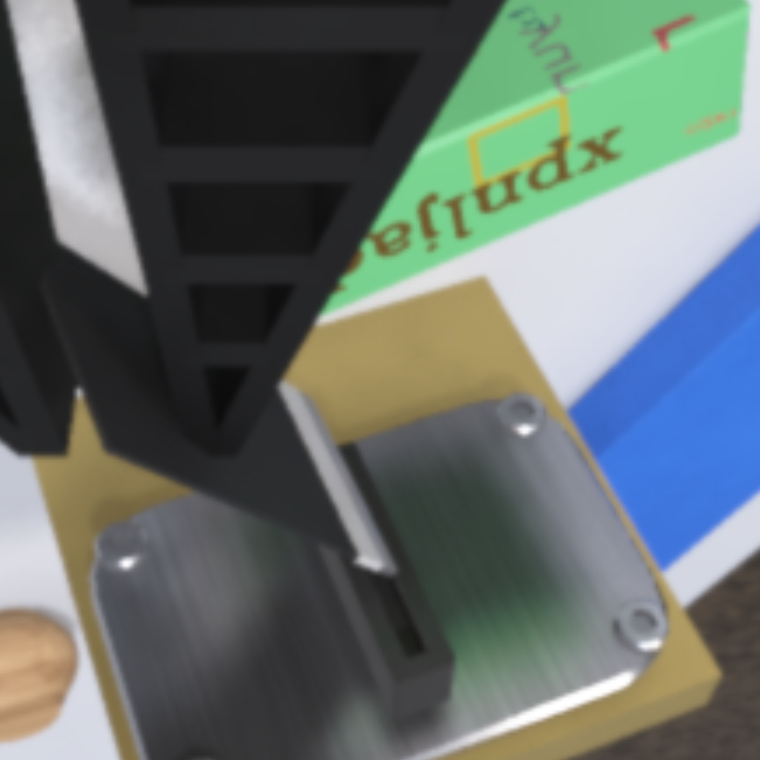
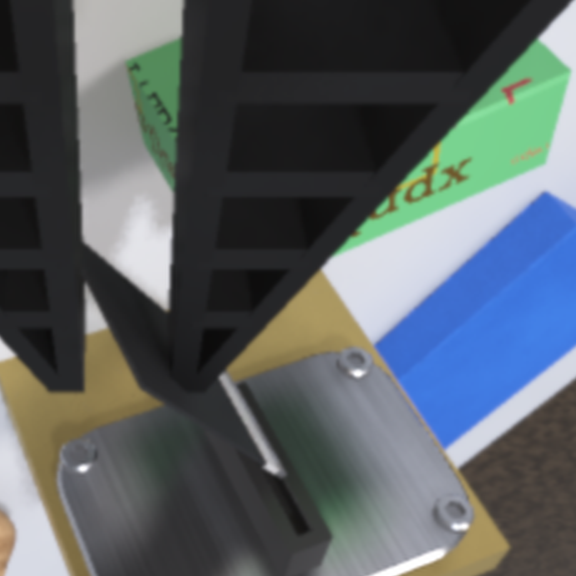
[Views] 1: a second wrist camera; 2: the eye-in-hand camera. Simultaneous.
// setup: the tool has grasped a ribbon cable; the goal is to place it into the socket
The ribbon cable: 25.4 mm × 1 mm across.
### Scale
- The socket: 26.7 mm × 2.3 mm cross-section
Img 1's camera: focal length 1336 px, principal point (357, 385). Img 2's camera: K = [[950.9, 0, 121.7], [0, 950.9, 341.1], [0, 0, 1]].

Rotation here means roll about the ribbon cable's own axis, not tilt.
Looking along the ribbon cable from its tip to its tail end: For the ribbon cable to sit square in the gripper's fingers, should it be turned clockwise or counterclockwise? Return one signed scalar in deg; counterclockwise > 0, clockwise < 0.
27
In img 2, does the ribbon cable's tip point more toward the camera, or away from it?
away
